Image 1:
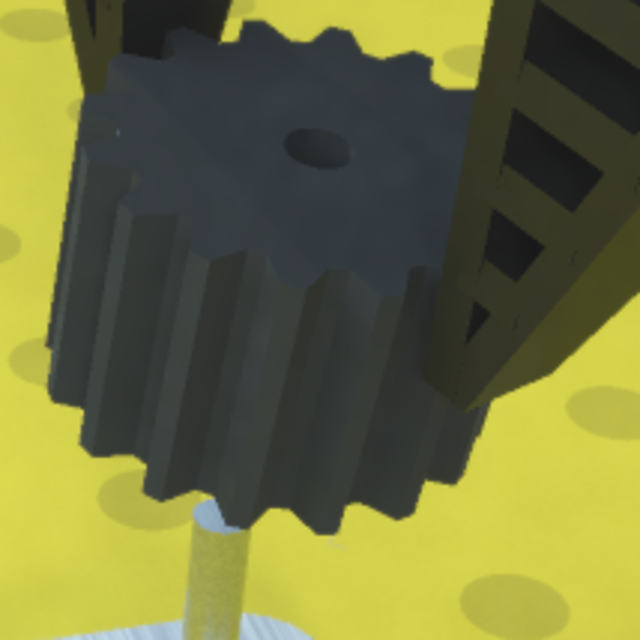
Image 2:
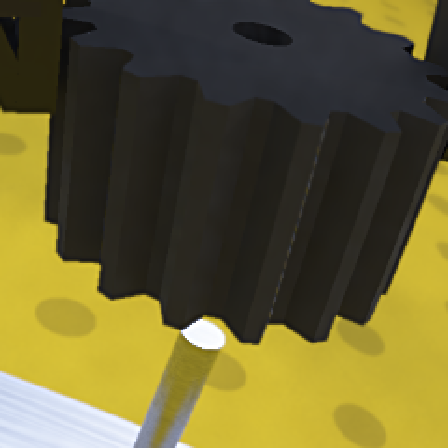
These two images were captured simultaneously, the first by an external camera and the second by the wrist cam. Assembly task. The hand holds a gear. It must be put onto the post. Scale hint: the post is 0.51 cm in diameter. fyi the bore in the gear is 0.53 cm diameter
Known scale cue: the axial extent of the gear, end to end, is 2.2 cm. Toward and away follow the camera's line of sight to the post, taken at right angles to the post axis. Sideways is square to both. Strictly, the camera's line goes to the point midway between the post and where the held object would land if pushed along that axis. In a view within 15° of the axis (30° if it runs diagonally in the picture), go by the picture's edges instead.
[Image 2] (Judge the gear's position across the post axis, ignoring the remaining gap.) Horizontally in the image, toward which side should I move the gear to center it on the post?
The right.
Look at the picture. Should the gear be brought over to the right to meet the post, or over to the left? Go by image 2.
right
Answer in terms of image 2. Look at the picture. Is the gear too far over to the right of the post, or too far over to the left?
left
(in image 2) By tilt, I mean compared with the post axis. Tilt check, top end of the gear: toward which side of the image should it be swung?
Right
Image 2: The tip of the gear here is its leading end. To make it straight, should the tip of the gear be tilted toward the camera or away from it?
The tip should be tilted 3° toward the camera.
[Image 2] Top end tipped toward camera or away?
toward
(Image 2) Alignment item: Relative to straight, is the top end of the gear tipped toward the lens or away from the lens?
The top end is tipped 3° toward the lens.
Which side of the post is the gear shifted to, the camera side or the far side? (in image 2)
The camera side, 1.3 mm.
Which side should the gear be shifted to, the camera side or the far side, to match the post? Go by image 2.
The far side, 1.3 mm.
